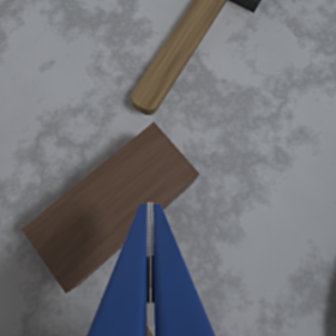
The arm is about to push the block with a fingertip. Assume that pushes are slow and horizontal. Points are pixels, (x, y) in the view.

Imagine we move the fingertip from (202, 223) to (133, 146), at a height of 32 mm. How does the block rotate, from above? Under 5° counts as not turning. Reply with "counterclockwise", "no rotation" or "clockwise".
counterclockwise
